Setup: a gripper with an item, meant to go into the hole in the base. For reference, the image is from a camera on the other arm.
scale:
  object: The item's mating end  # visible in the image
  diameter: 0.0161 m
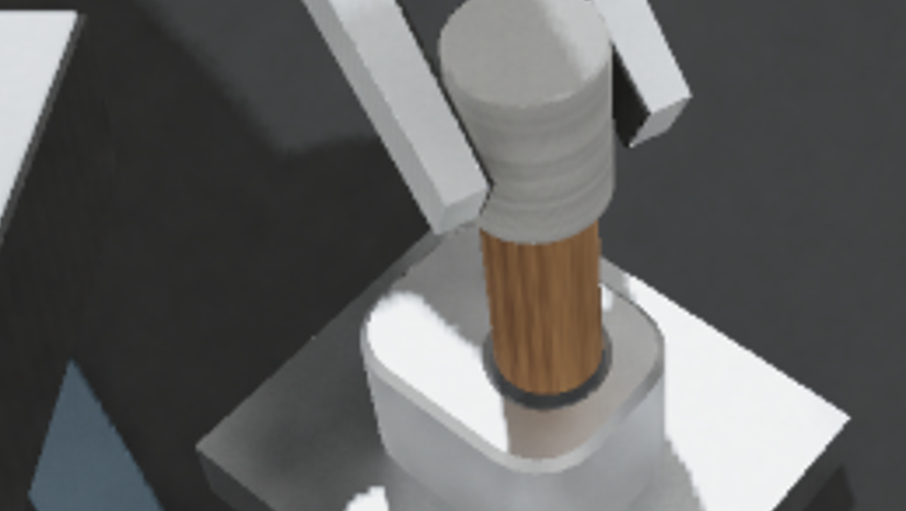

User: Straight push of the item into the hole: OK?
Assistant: Yes. It's lined up and straight, so guide it straight in.
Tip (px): [548, 347]
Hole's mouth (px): [547, 354]
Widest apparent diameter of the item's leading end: 109 px
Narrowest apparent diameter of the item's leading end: 90 px
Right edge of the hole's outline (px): [604, 349]
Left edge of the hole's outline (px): [489, 359]
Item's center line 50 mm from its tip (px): [531, 125]
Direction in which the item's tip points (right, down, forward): [0.02, 0.65, 0.76]
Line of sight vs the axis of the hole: 34°
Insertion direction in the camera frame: [0.02, 0.65, 0.76]
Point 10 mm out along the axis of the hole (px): [543, 315]
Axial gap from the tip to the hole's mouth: 2 mm
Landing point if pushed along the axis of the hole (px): [548, 354]
